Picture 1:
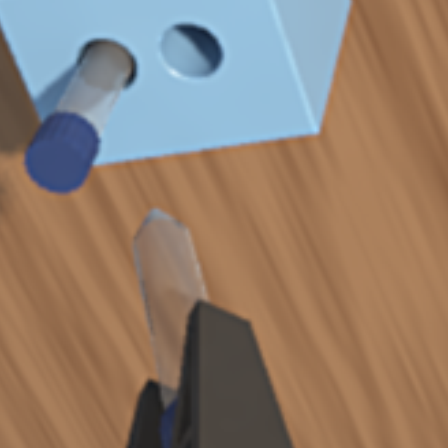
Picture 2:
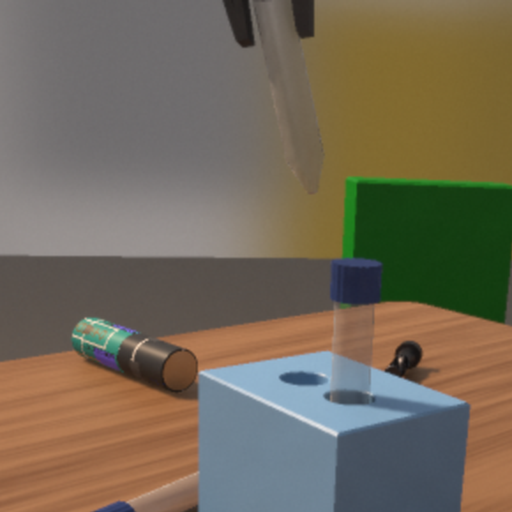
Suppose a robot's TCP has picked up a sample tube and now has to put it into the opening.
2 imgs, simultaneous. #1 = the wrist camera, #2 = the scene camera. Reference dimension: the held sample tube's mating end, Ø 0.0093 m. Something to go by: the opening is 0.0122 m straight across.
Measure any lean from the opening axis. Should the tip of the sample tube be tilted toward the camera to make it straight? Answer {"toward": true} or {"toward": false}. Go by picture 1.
{"toward": true}
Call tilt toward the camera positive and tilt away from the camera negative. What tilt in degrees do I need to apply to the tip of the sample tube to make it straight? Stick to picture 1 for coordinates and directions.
+14°
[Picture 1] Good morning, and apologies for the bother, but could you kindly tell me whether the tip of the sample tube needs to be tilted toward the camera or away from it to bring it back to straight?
Toward
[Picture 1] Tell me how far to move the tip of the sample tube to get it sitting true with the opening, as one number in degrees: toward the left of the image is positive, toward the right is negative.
-18°
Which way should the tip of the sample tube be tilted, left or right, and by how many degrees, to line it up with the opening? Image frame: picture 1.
Right, 18 degrees
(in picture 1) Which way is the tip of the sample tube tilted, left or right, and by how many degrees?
Left, 18 degrees
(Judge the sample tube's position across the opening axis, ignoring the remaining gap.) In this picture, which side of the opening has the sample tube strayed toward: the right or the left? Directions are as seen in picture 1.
It has strayed toward the right.
